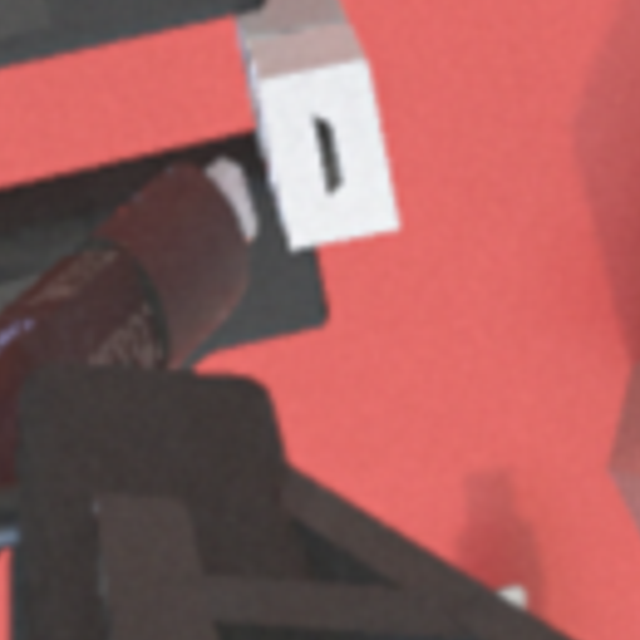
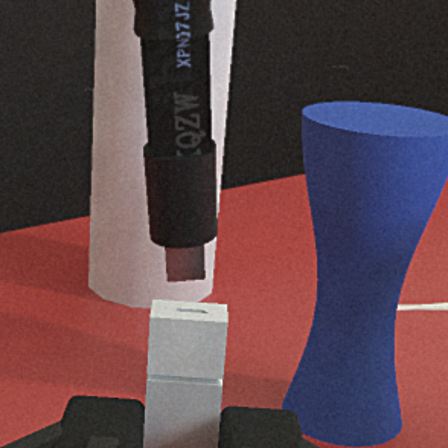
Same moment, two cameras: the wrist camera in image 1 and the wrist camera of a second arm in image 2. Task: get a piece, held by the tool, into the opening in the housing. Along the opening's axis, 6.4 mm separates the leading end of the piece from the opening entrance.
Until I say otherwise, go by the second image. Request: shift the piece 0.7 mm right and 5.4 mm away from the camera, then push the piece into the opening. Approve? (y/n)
No. Tilt the piece's tail end 5° right and 22° away from the camera, pivoting on its leading end. Turn it 7° clockwise, as seen from its tail end. Then make that move, and push it straight in.
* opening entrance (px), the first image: [328, 154]
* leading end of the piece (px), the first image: [241, 198]
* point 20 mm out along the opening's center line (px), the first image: [375, 280]
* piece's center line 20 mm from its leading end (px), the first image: [112, 321]
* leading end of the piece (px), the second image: [186, 278]
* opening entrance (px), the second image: [189, 310]
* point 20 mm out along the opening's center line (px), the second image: [199, 160]
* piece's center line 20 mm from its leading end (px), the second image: [179, 142]
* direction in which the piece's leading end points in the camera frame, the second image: [0.04, 0.77, 0.64]
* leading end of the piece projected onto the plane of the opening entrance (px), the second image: [182, 326]
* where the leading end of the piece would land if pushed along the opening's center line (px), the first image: [231, 161]
